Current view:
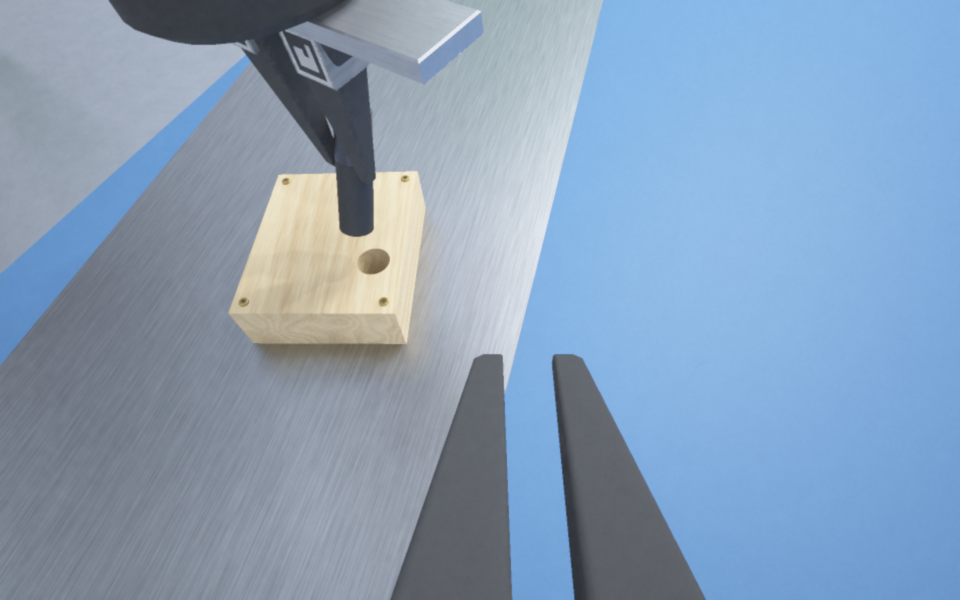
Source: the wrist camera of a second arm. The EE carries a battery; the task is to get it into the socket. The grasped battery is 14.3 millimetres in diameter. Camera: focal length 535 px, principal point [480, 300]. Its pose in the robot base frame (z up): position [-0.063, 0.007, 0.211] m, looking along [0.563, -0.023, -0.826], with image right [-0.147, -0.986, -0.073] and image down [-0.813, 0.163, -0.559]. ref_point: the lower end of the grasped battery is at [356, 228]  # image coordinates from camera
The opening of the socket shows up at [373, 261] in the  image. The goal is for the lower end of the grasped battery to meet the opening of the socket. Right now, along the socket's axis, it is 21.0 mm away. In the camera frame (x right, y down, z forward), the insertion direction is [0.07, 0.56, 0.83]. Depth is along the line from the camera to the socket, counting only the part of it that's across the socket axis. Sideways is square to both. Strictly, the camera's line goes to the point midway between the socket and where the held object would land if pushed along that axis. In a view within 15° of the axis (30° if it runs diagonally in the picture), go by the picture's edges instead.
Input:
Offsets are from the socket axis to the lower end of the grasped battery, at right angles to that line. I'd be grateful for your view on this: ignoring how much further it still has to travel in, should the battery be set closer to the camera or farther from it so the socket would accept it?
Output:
closer
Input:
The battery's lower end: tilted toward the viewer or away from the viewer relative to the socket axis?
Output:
toward
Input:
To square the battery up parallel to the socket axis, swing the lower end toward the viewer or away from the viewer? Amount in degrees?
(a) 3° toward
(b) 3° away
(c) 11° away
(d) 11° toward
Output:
c
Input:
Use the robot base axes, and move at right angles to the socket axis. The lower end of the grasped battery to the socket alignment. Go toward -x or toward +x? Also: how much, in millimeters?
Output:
1.5 mm -x
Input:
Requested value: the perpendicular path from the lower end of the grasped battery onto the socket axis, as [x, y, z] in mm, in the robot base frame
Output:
[-1.5, -1.9, 0.0]
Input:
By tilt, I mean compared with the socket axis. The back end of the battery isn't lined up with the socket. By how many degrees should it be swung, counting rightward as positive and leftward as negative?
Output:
-16°
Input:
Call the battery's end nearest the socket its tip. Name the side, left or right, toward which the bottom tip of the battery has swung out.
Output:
left
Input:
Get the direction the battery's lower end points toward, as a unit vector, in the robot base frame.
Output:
[-0.25, 0.22, -0.94]
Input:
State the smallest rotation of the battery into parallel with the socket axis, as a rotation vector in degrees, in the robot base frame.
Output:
[-13, -15, 0]
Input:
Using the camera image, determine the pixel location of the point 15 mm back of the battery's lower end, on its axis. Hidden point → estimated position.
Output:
[355, 196]
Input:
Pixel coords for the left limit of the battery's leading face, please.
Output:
[339, 230]
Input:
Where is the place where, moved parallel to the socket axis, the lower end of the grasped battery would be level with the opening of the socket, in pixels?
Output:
[369, 259]
